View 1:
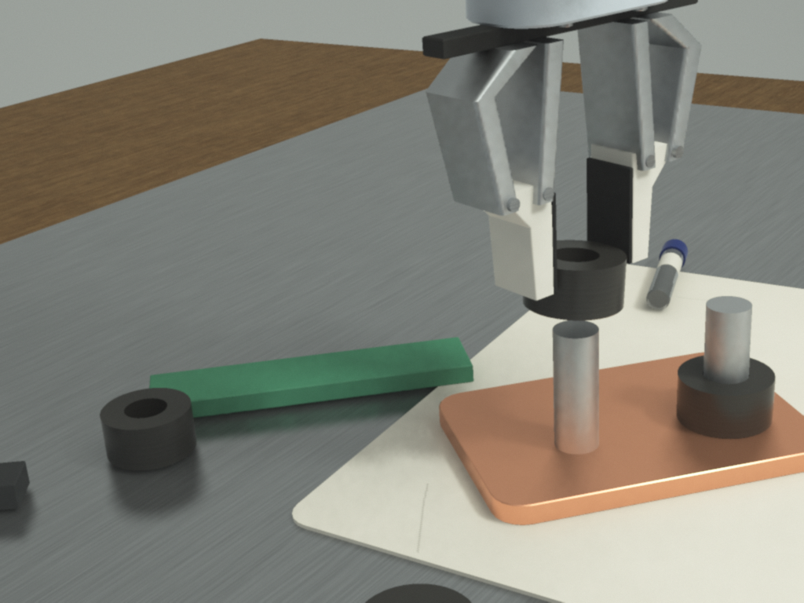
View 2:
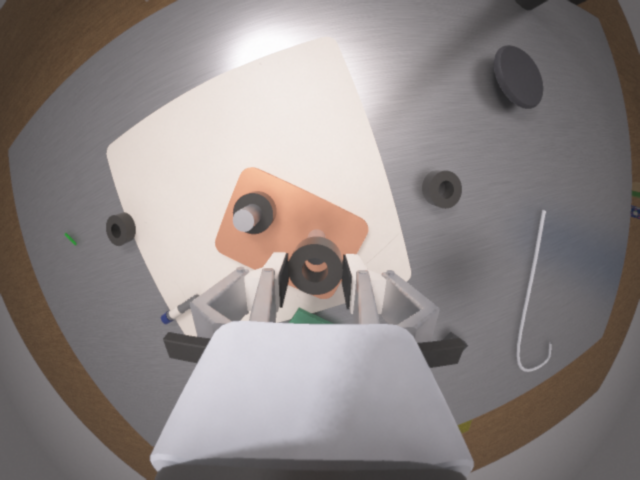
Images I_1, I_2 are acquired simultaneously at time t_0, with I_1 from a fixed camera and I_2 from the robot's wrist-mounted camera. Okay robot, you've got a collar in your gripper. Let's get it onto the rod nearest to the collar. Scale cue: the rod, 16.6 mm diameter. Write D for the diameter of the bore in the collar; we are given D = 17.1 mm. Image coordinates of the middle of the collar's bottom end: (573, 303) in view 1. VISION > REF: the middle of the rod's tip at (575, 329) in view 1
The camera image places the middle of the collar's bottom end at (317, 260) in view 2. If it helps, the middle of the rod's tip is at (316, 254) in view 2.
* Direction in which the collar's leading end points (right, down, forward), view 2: [0.07, -0.27, 0.96]
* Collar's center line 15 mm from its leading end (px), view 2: (315, 268)
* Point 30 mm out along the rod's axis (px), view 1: (575, 250)
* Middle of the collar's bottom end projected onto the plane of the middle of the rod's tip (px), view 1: (573, 328)
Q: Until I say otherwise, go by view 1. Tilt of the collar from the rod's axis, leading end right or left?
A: Left
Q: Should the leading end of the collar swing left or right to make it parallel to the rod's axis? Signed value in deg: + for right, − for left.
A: 3
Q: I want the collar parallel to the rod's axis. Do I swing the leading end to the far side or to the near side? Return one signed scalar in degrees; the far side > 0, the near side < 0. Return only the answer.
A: 3
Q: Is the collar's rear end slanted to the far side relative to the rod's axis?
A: Yes
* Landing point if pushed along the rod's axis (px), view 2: (317, 255)
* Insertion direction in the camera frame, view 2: [-0.01, -0.28, 0.96]
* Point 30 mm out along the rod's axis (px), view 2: (316, 270)
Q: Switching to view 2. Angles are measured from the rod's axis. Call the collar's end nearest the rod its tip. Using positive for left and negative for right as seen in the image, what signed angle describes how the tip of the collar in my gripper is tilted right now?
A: -4°
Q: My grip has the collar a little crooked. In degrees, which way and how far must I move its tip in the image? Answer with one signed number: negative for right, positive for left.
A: 4°
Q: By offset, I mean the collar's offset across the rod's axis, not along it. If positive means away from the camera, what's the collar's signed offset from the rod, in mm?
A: +0.8 mm
